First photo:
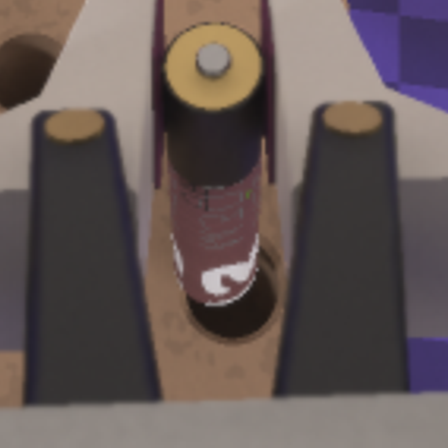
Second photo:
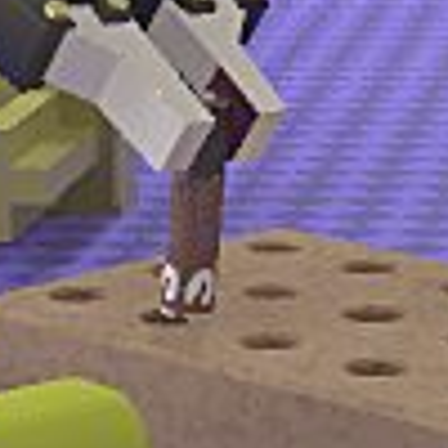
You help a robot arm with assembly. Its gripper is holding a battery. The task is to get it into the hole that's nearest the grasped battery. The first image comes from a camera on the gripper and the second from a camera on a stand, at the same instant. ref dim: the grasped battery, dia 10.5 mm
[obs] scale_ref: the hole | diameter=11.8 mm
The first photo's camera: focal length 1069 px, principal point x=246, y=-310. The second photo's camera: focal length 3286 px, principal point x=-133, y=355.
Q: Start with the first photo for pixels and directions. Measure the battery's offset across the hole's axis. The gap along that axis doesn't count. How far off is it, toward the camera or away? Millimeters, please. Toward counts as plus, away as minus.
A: -1.8 mm
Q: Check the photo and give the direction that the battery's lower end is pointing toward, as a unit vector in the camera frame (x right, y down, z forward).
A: [-0.01, 0.78, 0.62]
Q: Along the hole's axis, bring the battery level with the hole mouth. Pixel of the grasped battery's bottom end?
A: x=215, y=263
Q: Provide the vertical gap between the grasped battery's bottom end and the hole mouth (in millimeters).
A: 0.7
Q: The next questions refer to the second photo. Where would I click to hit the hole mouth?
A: x=171, y=316
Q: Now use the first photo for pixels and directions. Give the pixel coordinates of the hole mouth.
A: x=232, y=282
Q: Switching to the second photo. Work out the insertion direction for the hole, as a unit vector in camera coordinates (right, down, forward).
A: [0.05, 0.97, 0.26]
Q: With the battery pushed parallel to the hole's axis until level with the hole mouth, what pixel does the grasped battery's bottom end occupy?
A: x=187, y=316
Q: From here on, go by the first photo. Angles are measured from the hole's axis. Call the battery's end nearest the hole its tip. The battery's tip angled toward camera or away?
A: toward
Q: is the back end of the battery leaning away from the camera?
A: yes
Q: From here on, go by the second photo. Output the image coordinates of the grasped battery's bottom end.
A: x=187, y=313
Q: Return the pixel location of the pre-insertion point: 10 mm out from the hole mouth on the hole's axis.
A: x=170, y=268
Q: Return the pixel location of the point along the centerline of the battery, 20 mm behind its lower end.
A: x=195, y=217
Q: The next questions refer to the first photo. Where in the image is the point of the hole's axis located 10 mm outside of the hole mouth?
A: x=237, y=255
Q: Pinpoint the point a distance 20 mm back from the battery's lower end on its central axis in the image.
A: x=214, y=183
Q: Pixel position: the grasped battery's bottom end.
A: x=215, y=261
